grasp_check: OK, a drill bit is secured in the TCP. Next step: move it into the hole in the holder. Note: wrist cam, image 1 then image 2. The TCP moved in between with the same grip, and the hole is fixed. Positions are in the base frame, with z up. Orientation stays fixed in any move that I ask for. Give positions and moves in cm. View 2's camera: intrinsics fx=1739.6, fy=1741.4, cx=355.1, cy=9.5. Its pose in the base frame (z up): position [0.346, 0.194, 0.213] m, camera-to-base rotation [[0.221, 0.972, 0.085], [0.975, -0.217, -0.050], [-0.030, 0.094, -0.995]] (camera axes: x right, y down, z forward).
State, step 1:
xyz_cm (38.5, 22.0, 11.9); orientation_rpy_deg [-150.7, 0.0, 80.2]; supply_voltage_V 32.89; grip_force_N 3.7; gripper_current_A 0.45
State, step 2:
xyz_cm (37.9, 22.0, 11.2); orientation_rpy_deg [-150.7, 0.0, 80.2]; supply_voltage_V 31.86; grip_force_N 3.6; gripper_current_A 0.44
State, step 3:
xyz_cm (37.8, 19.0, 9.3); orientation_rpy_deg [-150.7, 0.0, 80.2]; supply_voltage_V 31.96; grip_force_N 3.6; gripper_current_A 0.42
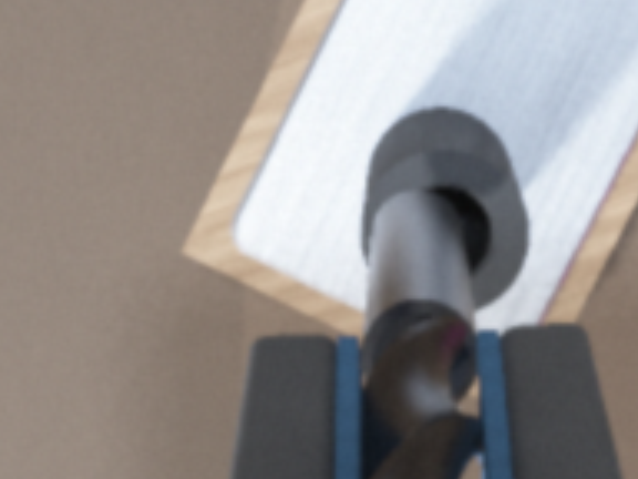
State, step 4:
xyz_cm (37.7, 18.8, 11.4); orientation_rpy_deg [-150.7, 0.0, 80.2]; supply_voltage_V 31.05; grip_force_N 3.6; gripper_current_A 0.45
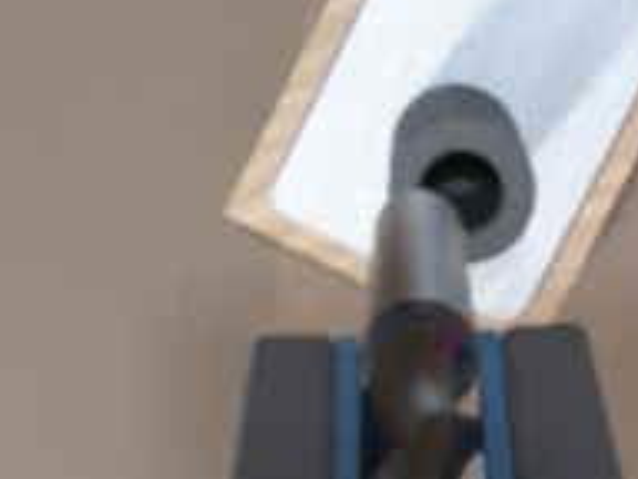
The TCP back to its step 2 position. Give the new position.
(37.9, 22.0, 11.2)
